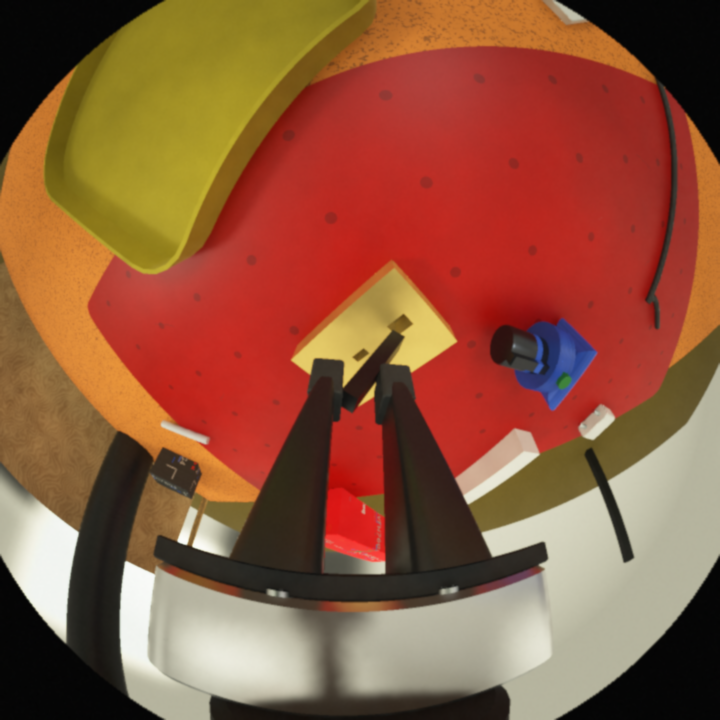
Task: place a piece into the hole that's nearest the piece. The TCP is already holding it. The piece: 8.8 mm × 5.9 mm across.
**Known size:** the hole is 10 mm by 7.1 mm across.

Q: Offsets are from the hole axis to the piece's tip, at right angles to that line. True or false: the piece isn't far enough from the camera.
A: False
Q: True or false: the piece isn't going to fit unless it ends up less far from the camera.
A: True
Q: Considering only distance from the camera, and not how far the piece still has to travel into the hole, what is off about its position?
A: It is too far from the camera
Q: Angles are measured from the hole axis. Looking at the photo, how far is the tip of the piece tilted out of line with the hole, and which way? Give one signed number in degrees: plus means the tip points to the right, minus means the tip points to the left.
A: 27°
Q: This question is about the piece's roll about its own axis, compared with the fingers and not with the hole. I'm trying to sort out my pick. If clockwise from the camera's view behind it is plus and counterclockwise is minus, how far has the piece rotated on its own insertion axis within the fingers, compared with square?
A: 7°
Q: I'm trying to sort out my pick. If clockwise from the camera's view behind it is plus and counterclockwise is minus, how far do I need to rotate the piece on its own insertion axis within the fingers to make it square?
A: -7°
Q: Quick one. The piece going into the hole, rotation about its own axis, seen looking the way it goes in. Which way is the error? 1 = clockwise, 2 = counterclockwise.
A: 2
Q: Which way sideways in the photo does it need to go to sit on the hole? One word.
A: right
